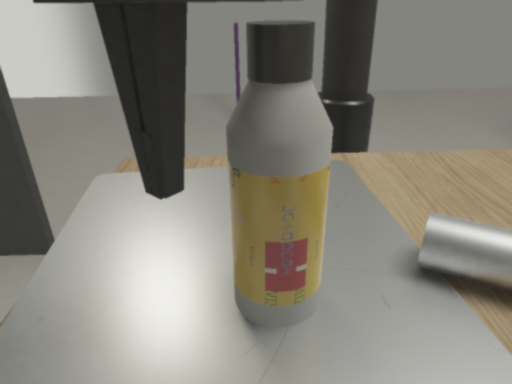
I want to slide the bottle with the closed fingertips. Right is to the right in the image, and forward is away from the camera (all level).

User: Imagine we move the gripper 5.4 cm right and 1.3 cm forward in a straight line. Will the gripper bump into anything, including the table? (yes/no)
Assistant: yes
